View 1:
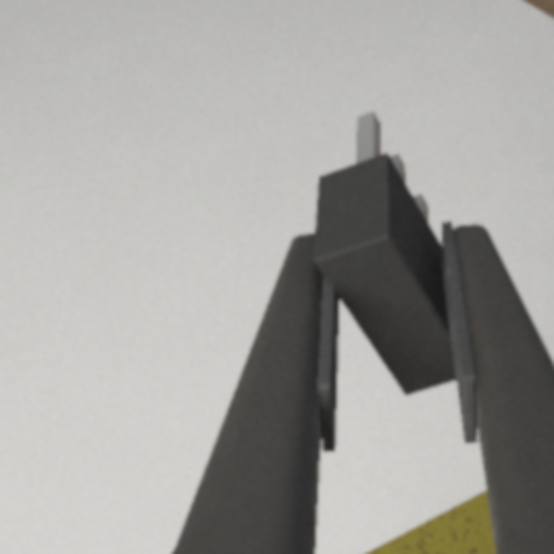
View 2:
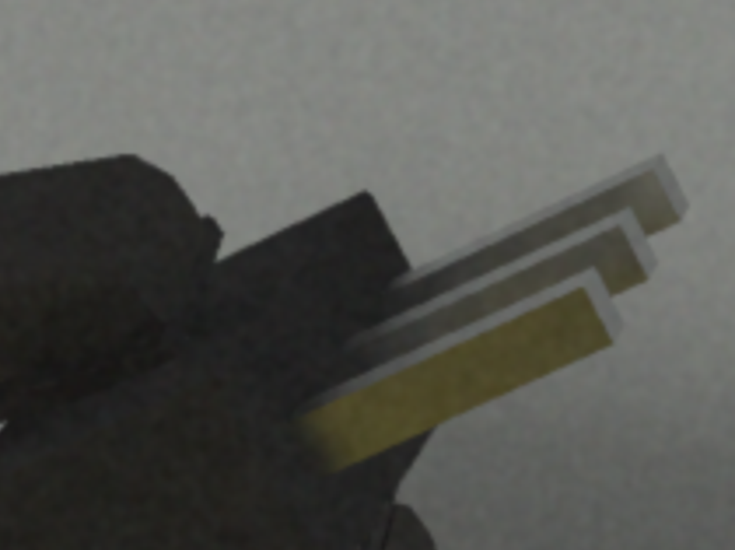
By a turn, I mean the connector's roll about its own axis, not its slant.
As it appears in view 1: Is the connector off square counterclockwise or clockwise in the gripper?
counterclockwise
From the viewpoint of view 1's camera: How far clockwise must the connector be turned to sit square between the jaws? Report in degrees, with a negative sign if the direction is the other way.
22
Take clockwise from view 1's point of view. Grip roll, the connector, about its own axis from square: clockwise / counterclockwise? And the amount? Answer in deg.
22 degrees counterclockwise
